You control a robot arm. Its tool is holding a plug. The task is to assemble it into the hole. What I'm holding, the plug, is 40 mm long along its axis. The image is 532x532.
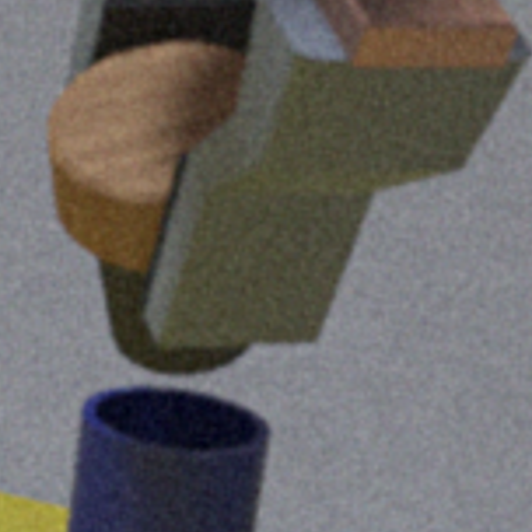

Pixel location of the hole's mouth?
(176,419)
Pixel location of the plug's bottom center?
(184,323)
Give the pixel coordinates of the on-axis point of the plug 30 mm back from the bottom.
(175,171)
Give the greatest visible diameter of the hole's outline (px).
166 px
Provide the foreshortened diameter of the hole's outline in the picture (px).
57 px
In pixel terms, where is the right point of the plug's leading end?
(259,326)
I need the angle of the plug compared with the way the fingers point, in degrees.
16 degrees
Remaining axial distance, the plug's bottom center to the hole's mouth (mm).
15.9 mm
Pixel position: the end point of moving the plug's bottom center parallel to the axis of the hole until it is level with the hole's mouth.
(170,420)
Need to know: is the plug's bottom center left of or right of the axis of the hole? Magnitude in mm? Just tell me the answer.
Left, 0.8 mm
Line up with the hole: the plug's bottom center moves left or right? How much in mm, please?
Right, 0.8 mm
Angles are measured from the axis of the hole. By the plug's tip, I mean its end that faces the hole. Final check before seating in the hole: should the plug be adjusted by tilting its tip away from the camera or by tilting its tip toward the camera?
It should be adjusted by tilting its tip 26° toward the camera.
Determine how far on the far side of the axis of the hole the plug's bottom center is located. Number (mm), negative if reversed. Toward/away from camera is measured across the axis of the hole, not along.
-0.9
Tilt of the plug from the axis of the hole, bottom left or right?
Right
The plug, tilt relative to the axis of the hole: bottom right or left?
Right
